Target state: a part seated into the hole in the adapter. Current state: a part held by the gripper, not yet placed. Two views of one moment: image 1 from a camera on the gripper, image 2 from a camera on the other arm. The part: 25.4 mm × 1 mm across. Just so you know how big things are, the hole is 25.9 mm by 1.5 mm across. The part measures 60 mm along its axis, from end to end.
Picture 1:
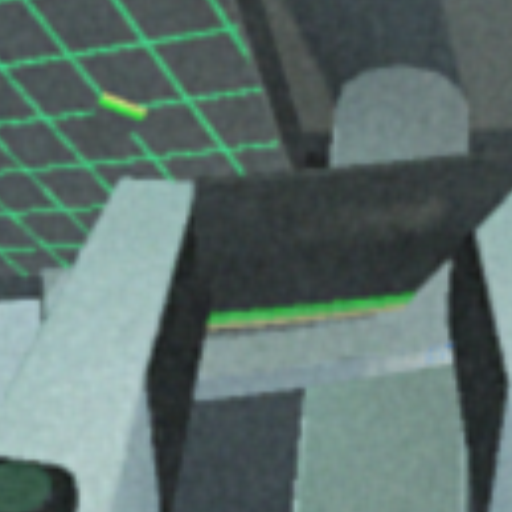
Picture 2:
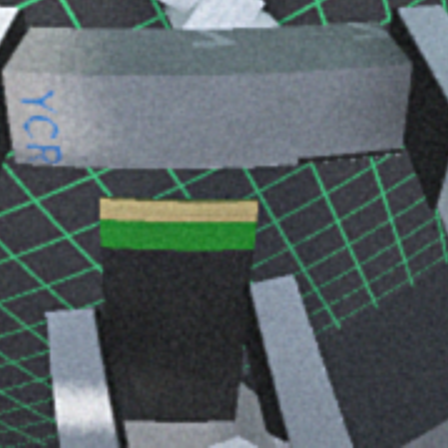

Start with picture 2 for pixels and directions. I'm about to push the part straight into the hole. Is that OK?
No. Tilt the part's back end 3° to the right and 5° away from the viewer, pivoting on its tip. Move the part 2.5 mm to the right and 1.8 mm away from the viewer. Then push it straight in.
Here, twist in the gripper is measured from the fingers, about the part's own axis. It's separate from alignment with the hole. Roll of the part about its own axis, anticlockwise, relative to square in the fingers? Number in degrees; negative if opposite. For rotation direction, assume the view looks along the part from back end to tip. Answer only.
9
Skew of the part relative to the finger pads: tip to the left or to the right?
Right
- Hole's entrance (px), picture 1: (279,324)
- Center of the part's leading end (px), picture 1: (301,317)
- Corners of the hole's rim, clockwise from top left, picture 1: (182,330), (373,305), (375,315), (184,341)
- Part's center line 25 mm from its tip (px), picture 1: (323,275)
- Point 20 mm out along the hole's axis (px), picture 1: (280,281)
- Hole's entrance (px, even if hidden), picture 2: (193,147)
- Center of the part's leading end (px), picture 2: (179,200)
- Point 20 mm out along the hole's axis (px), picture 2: (195,240)
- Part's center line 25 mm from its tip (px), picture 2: (176,310)
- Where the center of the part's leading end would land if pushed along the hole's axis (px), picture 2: (177,154)
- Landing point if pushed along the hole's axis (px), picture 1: (299,335)
